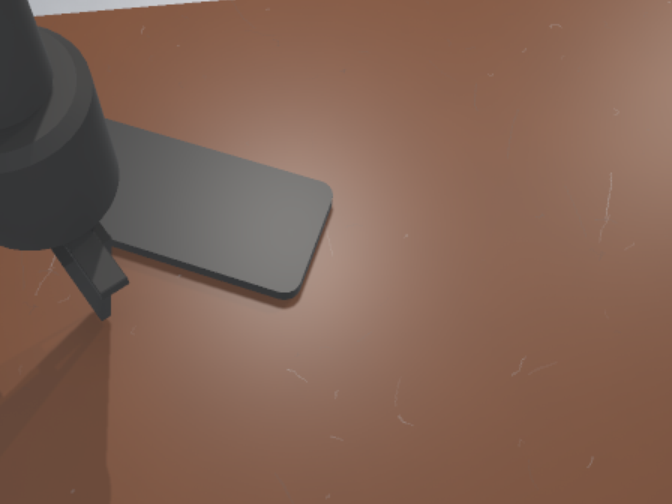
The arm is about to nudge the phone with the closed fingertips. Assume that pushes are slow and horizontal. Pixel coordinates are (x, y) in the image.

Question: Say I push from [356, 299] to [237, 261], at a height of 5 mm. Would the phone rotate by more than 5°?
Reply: Yes.
